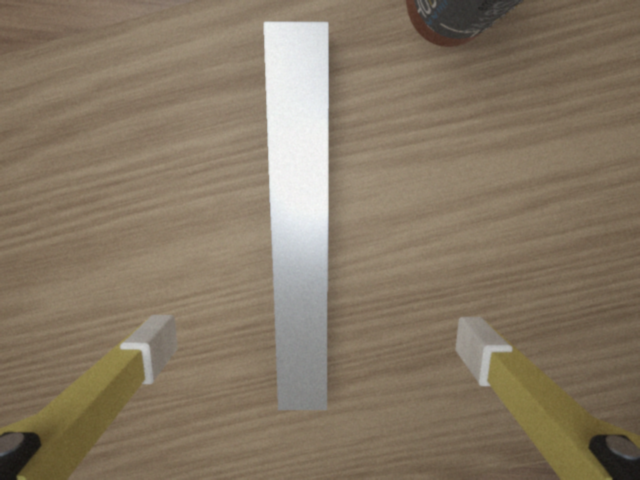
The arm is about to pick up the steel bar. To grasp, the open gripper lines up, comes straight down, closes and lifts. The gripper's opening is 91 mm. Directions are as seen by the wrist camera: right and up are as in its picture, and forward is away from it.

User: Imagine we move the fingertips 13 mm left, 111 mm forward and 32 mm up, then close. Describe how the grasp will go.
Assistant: It's held firmly, and lifts cleanly.
